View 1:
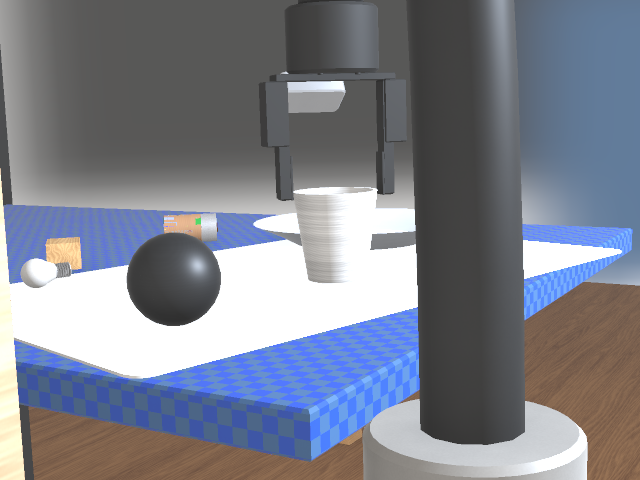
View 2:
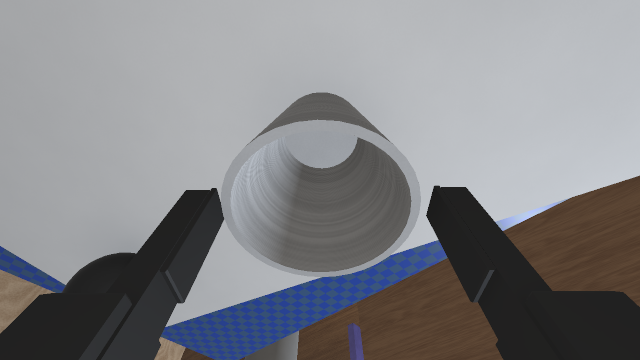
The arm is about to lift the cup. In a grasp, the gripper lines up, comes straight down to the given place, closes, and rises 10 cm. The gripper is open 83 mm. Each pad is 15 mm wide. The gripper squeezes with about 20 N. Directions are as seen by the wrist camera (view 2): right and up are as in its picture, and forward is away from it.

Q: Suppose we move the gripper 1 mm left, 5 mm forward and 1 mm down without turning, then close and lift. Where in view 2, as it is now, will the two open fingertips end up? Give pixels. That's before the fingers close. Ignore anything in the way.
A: (224, 204) and (422, 202)

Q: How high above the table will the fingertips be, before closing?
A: 69 mm

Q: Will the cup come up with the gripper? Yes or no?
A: Yes

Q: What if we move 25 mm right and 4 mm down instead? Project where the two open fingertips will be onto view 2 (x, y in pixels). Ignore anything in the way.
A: (284, 213) and (493, 211)

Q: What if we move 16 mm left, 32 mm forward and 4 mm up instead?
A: (214, 190) and (372, 188)
